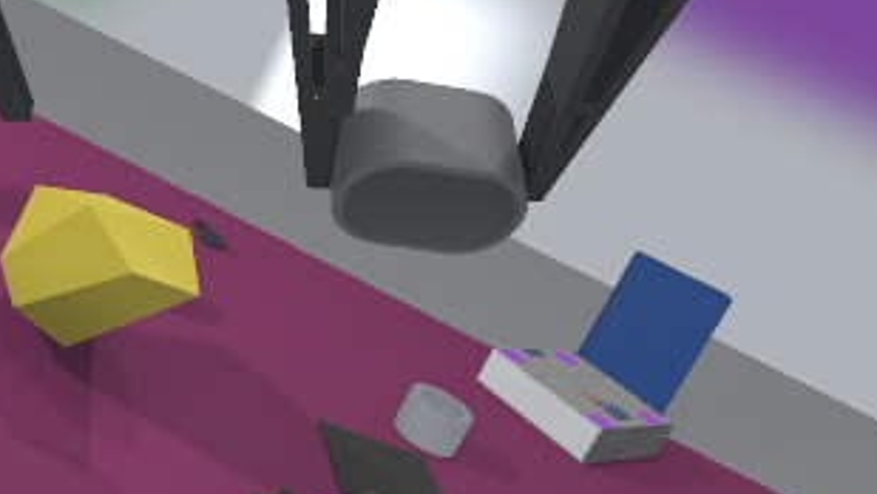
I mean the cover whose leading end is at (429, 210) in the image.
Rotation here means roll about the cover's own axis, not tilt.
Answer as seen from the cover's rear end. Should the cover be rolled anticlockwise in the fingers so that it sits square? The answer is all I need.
No
